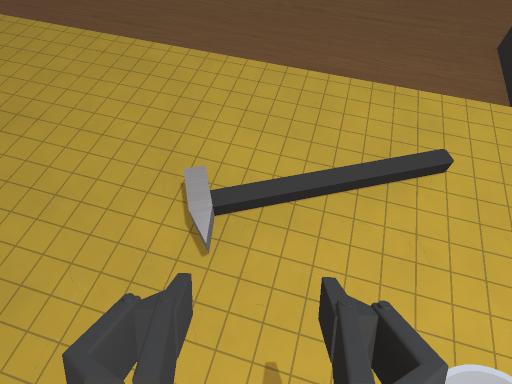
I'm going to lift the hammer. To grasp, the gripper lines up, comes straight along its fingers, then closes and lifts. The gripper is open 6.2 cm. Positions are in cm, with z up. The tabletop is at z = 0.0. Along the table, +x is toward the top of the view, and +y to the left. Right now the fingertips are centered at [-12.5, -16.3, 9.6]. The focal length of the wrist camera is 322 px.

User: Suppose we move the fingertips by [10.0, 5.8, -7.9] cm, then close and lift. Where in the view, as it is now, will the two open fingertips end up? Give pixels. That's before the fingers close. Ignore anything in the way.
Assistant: [152, 205] and [223, 207]

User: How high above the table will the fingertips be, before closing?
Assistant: 1.7 cm

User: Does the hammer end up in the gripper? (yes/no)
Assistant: yes

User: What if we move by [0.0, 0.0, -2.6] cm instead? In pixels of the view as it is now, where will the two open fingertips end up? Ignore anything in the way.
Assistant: [199, 309] and [311, 312]

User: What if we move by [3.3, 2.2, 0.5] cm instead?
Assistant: [157, 229] and [273, 232]

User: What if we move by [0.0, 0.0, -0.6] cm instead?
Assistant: [194, 298] and [317, 302]

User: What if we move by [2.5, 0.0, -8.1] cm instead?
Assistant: [213, 293] and [297, 295]
